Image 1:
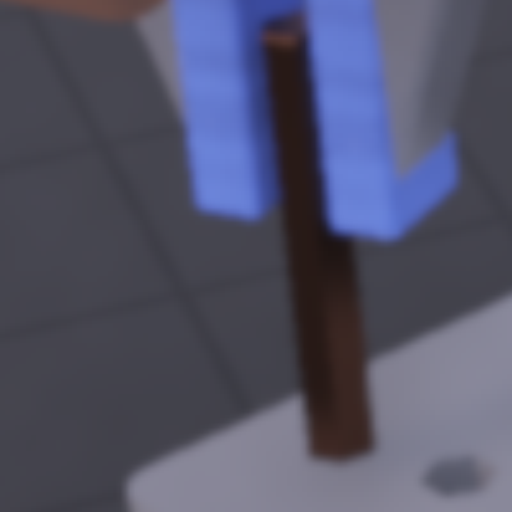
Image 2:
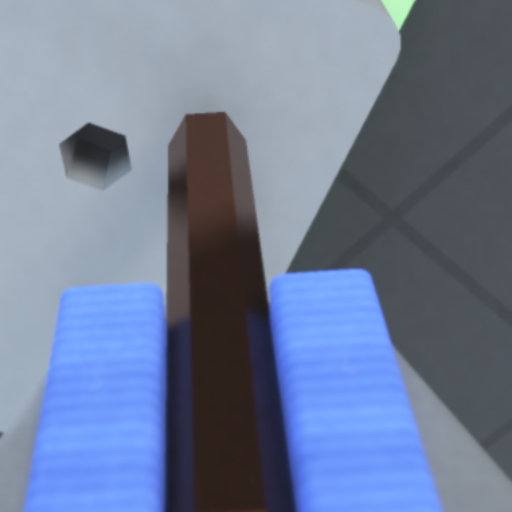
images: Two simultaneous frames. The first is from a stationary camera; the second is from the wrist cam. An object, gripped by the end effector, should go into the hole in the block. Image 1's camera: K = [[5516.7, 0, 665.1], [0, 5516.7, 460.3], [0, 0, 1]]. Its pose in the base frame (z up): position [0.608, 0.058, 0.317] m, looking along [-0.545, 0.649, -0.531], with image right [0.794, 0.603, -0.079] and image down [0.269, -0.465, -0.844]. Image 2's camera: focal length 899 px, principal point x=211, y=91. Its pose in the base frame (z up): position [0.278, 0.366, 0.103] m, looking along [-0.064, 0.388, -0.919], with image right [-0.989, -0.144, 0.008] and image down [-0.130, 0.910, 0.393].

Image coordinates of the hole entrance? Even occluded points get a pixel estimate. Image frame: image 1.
x=459, y=475
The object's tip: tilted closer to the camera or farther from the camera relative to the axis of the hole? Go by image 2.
closer
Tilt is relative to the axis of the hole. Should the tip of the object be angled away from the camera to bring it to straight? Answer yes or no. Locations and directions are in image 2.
yes
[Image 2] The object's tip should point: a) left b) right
b
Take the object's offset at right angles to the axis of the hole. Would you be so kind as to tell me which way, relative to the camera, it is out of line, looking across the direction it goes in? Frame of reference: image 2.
Toward the camera
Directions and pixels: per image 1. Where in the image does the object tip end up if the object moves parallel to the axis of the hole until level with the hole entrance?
x=344, y=467
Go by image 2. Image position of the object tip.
x=207, y=140
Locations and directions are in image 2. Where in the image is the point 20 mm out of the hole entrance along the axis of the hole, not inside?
x=70, y=262
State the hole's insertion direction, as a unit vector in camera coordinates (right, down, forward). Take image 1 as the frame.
[0.08, 0.84, 0.53]
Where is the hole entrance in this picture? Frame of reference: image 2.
x=95, y=157
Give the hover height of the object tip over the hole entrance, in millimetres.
2.3 mm
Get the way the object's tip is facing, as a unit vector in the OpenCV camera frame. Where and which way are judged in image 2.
[-0.04, -0.46, 0.89]
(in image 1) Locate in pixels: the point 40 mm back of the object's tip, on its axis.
x=303, y=94
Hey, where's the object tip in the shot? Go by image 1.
x=342, y=448
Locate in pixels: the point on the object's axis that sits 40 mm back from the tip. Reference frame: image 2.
x=226, y=453
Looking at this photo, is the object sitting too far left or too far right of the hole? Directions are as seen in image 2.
It's sitting too far right.
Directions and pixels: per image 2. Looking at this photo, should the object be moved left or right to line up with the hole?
It should be moved left.
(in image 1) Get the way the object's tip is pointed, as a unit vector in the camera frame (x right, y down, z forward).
[0.07, 0.88, 0.47]
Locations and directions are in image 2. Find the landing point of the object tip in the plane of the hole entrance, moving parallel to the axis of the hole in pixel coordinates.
x=207, y=130
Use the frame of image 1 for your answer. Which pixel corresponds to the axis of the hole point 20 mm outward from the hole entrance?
x=440, y=308
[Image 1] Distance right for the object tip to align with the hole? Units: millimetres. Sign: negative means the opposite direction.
11.6
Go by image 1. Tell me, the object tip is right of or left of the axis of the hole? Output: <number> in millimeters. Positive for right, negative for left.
-11.6
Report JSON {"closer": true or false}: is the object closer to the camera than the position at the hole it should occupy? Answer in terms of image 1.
{"closer": false}
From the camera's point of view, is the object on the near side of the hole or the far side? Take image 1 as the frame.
The far side.
